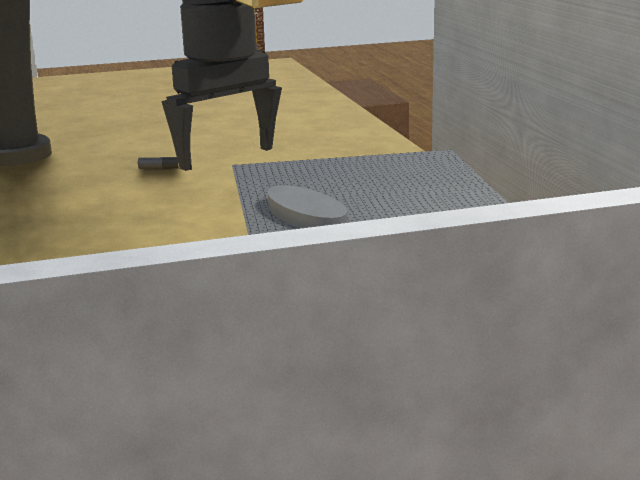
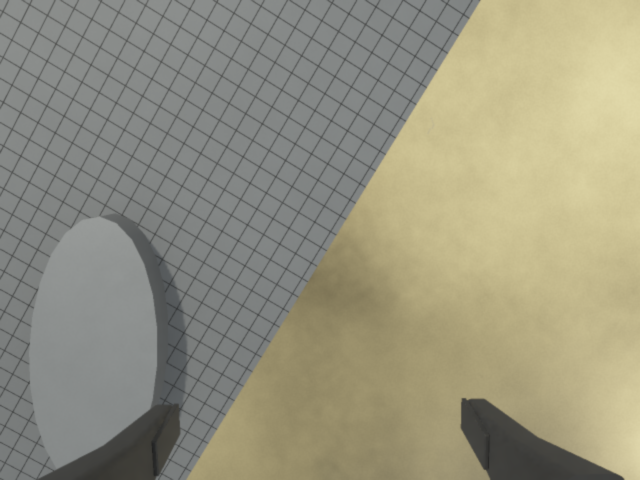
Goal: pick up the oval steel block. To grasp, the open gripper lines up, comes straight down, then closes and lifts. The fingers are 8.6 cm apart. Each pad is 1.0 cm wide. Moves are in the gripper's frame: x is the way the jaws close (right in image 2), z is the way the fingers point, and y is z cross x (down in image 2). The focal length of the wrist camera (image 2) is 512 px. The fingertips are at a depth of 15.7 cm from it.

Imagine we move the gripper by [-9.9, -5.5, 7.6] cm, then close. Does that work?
No

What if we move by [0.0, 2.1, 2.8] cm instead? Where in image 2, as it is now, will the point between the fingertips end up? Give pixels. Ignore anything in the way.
[320, 433]

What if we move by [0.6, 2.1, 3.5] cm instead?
[337, 424]

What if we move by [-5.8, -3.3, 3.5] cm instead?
[158, 288]
